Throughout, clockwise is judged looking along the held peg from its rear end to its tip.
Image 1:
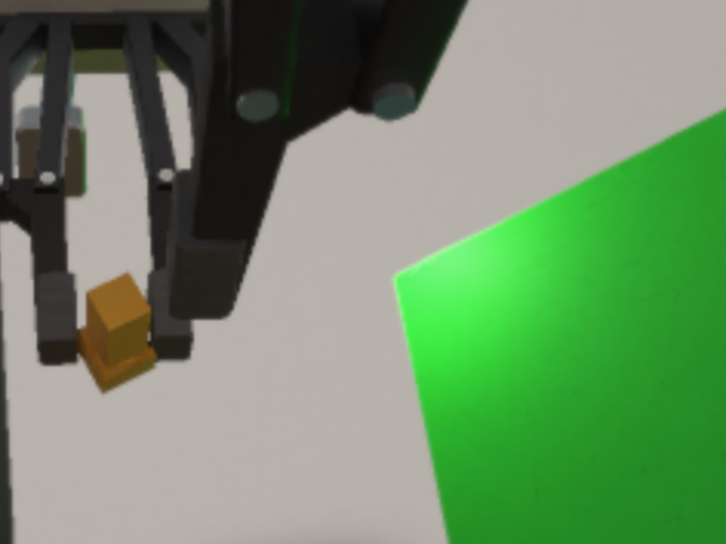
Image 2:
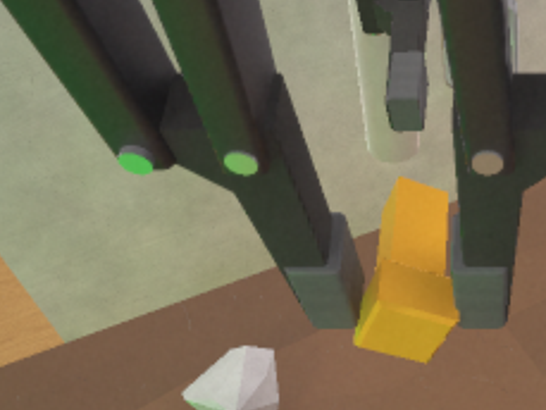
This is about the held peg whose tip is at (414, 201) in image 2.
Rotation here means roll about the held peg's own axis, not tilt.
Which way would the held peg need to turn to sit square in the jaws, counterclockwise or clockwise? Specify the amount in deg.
25.5° counterclockwise
